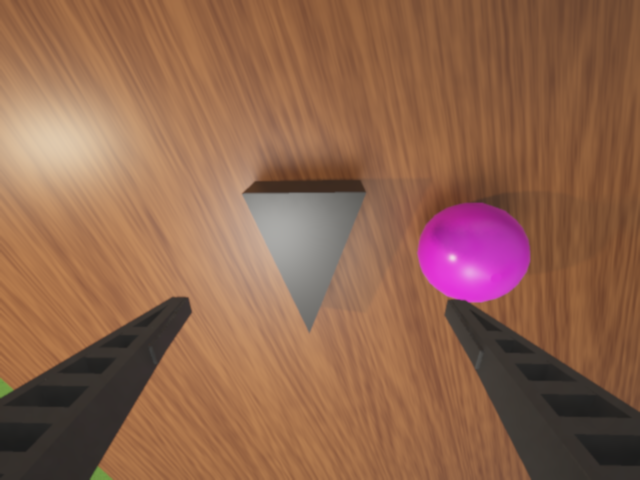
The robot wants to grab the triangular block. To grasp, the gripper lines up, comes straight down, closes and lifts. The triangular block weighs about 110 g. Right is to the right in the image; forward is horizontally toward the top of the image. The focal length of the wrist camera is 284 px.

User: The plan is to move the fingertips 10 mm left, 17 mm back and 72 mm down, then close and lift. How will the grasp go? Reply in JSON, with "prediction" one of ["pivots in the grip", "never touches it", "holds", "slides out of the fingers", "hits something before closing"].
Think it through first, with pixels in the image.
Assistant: Open fingertips: (230, 255) and (379, 256)
Their height above the table: 39 mm
Way in: clear.
Between the pads: nothing. They close 5 mm short of it.
Answer: {"prediction": "never touches it"}

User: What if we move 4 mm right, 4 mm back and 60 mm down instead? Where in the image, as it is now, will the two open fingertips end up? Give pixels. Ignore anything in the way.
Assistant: (245, 244) and (409, 245)

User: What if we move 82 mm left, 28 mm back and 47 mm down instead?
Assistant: (91, 291) and (254, 292)

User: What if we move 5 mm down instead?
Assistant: (196, 296) and (440, 299)

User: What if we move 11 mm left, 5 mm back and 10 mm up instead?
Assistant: (148, 333) and (419, 336)
